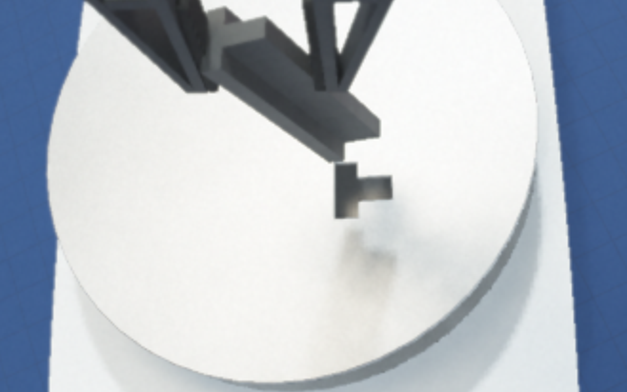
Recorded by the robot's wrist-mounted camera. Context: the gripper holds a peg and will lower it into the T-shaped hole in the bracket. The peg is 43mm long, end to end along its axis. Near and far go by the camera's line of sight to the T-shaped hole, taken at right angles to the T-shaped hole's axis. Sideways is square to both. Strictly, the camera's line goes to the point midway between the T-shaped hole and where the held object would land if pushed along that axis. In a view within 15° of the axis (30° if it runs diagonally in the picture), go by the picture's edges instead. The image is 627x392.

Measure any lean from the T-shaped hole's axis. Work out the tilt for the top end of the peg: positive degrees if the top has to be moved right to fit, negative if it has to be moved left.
+13.5°
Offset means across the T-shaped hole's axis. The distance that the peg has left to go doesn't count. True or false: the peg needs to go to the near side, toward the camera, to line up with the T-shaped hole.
True
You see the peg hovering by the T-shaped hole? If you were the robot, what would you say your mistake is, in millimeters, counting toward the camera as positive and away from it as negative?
-3.2 mm
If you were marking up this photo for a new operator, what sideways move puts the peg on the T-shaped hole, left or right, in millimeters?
Left, 3.4 mm
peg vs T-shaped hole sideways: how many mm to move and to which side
3.4 mm, left
